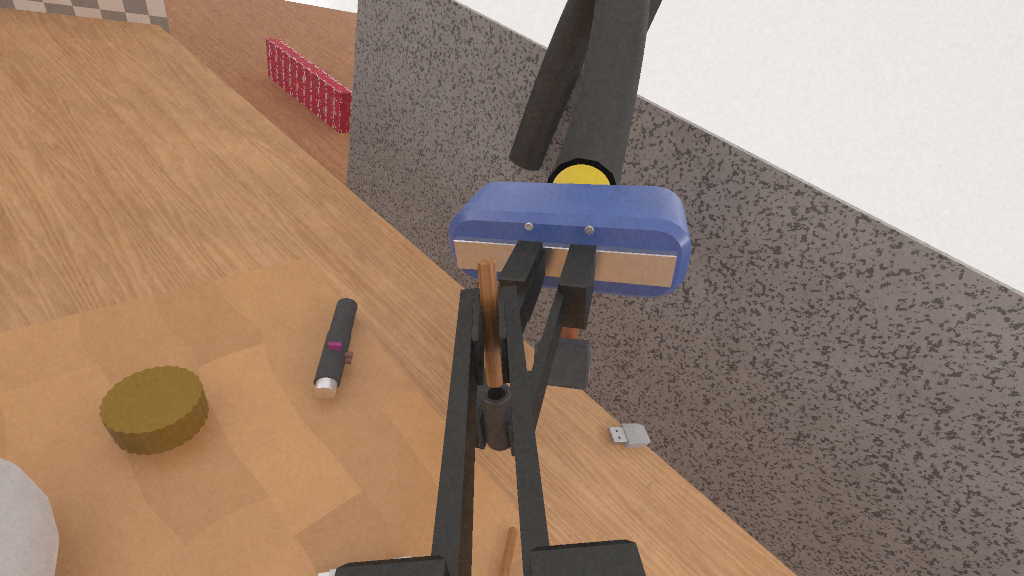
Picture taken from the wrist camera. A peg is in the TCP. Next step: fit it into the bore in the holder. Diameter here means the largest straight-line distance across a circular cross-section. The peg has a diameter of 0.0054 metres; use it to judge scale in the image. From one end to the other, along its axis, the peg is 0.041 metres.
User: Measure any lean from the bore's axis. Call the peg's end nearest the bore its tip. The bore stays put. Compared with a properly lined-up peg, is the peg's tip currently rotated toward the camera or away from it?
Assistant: The tip is rotated 14° toward the camera.
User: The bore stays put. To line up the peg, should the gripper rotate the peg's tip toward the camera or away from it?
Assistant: Rotate the tip 14° away from the camera.
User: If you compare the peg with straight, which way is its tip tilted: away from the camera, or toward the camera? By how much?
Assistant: Toward the camera, 14 degrees
